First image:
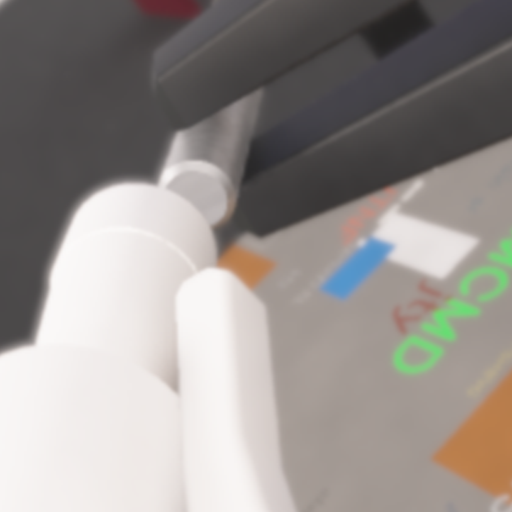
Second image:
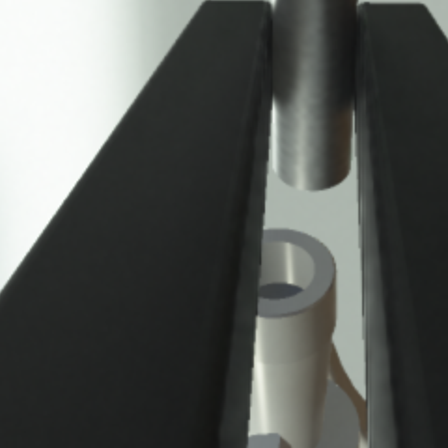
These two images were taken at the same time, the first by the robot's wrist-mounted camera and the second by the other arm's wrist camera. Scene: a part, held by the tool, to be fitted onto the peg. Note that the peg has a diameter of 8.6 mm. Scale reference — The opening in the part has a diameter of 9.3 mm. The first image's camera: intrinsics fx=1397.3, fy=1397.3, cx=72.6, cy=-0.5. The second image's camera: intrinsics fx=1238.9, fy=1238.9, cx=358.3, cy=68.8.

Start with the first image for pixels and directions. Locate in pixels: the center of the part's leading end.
(143, 248)
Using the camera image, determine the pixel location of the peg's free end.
(195, 199)
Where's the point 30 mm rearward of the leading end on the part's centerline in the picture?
(79, 449)
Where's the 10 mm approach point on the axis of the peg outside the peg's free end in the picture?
(181, 245)
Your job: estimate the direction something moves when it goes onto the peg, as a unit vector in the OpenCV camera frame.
[0.22, -0.33, 0.92]
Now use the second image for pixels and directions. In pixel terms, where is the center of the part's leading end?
(276, 269)
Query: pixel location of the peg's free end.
(312, 169)
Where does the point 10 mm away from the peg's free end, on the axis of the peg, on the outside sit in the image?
(311, 233)
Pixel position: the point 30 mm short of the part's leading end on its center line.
(283, 423)
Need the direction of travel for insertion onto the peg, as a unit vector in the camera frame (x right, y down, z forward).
[0.03, -0.79, -0.61]
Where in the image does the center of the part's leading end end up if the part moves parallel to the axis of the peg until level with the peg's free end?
(275, 165)
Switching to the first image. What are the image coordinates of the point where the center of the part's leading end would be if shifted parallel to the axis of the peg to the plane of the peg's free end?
(170, 171)
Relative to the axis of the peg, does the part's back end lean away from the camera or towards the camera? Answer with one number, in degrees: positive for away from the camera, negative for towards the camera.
1.1
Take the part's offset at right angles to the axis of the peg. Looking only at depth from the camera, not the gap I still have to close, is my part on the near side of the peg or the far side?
It's on the near side.
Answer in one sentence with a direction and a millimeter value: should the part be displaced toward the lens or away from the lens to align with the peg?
It should be displaced 2.3 mm away from the lens.
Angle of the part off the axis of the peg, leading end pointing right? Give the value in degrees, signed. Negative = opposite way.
-0.9
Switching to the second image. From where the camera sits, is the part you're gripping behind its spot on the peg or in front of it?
Behind
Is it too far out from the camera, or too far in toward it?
Too far out from the camera, 0.8 mm.
